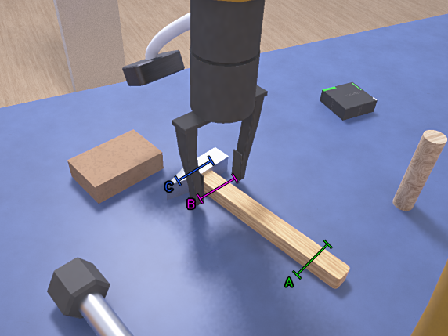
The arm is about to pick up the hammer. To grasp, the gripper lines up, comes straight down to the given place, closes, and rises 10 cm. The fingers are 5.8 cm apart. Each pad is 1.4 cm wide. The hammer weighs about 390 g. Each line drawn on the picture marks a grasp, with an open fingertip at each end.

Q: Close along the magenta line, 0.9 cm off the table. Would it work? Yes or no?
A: Yes
